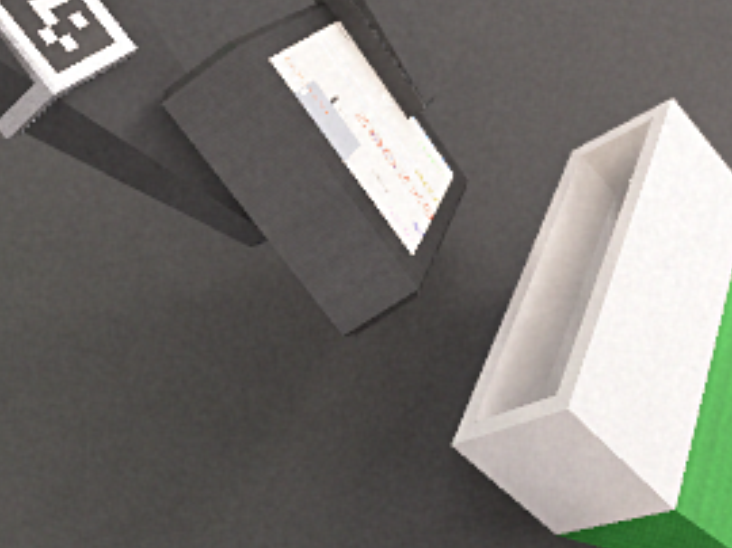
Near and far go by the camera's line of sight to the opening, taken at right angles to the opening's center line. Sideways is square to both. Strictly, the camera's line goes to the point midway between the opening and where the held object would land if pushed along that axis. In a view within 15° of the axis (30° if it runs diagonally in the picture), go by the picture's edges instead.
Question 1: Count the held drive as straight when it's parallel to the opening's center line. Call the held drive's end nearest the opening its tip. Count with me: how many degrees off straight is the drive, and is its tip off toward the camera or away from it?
9 degrees, toward the camera.
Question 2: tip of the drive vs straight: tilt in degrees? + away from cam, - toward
-9°
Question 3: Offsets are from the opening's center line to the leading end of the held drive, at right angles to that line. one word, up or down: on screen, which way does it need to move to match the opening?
up
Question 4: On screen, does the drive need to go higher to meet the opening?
Yes
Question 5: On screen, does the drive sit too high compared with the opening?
No
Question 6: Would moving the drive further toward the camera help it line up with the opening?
Yes
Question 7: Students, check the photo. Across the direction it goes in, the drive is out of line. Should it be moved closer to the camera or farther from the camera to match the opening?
Closer
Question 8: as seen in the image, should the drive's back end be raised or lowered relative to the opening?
it should be lowered.
